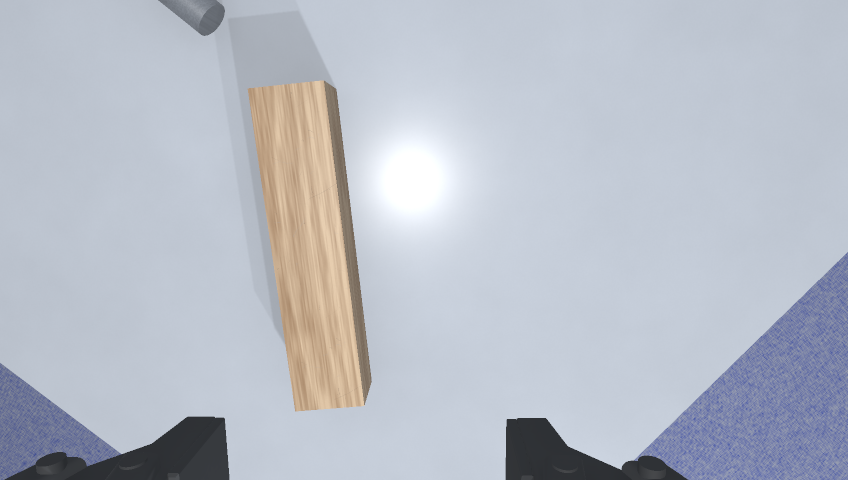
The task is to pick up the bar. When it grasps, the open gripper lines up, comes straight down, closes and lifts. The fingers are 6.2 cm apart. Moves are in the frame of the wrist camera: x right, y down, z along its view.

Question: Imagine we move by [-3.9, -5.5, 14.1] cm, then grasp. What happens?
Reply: It's held firmly, and lifts cleanly.

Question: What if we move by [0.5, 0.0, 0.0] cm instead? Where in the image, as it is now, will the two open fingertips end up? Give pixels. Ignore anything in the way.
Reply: [250, 465] and [525, 467]

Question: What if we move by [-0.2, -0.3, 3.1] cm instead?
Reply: [262, 405] and [479, 406]

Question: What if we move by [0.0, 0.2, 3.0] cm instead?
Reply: [270, 426] and [488, 427]
